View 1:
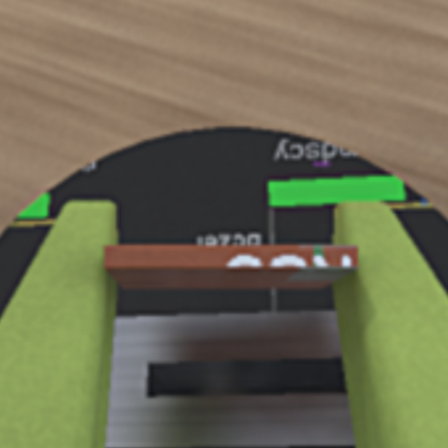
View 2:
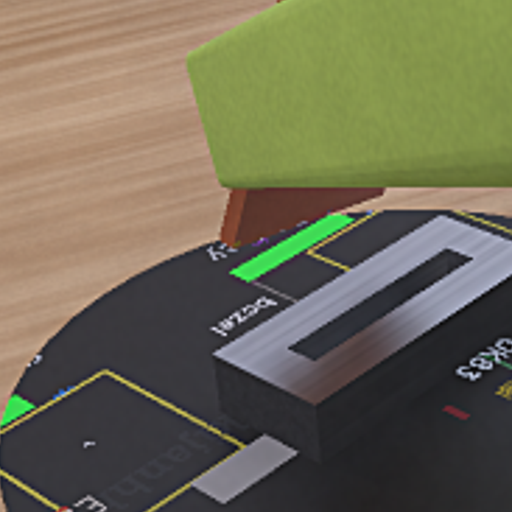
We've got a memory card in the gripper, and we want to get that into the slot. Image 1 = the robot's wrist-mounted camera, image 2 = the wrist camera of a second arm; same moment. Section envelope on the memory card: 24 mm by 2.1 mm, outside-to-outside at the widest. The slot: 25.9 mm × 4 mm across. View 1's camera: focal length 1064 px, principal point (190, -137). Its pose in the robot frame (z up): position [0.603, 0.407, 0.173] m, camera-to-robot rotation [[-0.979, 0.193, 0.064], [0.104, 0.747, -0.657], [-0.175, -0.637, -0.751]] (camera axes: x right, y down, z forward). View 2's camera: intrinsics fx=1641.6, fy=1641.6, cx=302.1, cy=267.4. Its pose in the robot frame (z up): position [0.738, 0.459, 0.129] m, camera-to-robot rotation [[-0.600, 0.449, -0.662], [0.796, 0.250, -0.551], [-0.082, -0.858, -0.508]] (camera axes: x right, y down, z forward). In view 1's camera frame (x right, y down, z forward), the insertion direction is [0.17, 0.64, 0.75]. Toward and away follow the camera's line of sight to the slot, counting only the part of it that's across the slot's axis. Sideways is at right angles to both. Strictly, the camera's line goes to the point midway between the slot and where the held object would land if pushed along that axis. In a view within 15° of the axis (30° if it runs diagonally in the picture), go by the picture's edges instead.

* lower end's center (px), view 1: (222, 279)
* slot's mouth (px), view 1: (250, 377)
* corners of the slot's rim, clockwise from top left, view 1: (147, 362), (356, 357), (359, 393), (145, 397)
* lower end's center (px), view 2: (304, 217)
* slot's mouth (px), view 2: (383, 301)
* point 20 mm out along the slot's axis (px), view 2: (372, 136)
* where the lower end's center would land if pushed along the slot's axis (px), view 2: (310, 284)
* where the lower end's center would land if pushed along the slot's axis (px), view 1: (232, 302)

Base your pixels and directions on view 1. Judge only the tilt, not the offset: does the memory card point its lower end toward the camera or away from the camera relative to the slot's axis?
away

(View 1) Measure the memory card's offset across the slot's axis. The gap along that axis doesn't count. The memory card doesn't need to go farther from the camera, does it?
No, it doesn't.

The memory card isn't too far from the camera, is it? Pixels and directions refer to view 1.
Yes, it is.

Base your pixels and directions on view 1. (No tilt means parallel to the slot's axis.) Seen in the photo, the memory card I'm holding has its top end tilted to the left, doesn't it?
No

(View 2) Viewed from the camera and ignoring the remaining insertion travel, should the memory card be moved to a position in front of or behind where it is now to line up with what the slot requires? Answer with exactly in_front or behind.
in_front

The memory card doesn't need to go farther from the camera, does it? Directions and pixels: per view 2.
No, it doesn't.
